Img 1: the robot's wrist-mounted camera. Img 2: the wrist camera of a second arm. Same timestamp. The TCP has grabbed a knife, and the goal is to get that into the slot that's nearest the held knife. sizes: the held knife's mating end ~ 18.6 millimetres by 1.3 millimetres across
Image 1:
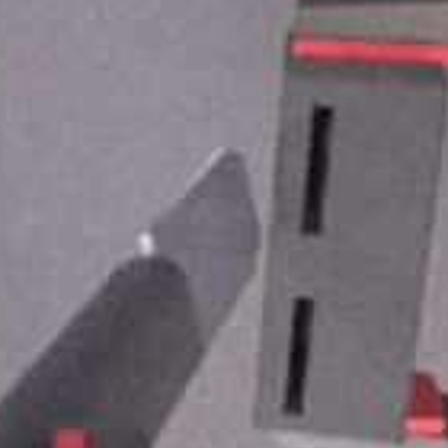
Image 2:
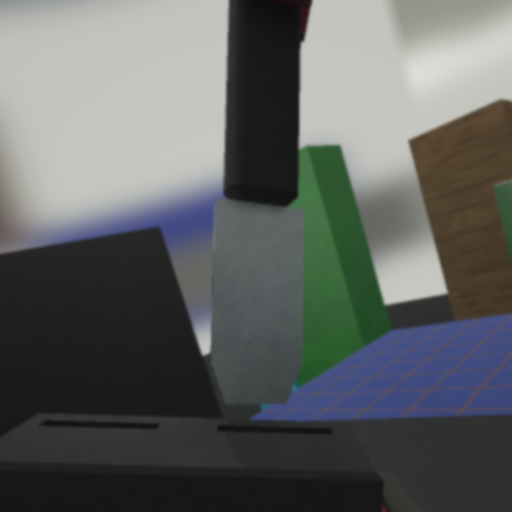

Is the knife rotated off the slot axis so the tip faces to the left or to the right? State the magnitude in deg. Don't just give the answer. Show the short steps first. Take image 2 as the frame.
Tip at (256, 404)
50 mm back along its center line: (261, 158)
If it were straight, that would be at (263, 140)
The difference has a component of 2.6 px to the left
At about 5.15 px/mm, that's 2.6 / 5.15 = 0.5 mm
Its tail end leans asin(0.5 / 50) = 1° that way, so its tip points to the right
Answer: Right, 1 degree
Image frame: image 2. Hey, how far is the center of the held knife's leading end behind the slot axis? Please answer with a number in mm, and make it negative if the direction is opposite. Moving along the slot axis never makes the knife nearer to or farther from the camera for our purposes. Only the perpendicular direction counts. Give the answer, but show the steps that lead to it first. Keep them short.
Image 2: tip at (256, 404), slot at (275, 429)
Image 1: tip at (250, 192), slot at (317, 171)
Let g be the gap along the axis, d the offset away from image 2's camera, and s the offset to the right in image 2
s ≈ -3.7 mm
In image 2 it looks 4.8 mm out along the axis: 0.95 g + 0.32 d + 0.01 s = 4.8
In image 1 it looks -9.9 mm across the axis (right is positive): -0.99 d + 0.1 s = -9.9
Solving: g = 1.8 mm, d = 9.6 mm
Answer: 9.6
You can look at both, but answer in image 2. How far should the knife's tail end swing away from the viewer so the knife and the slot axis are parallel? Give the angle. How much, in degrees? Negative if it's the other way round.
-11
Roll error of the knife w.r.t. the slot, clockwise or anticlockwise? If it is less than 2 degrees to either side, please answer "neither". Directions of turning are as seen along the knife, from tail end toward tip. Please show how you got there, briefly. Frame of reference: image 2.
Across its tip, its midline runs from (225, 404) to (285, 403)
Matched to the slot, that would run from (224, 403) to (287, 404)
So it's rolled about 18° anticlockwise
Answer: Anticlockwise
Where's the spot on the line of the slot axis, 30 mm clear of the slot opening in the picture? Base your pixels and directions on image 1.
(318, 253)
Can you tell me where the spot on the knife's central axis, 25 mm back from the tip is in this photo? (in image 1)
(202, 258)
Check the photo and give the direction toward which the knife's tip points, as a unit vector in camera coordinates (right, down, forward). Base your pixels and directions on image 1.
[0.32, -0.26, 0.91]
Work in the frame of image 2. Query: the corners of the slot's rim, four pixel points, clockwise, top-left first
(217, 425), (332, 428), (334, 434), (215, 431)
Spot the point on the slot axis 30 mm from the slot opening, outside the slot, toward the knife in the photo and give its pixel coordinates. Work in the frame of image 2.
(280, 259)
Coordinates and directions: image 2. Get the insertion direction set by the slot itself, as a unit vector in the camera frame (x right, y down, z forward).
[-0.03, 0.99, 0.12]
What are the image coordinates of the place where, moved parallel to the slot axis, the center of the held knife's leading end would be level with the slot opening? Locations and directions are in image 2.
(255, 413)
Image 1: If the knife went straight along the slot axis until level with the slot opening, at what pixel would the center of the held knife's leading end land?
(250, 188)
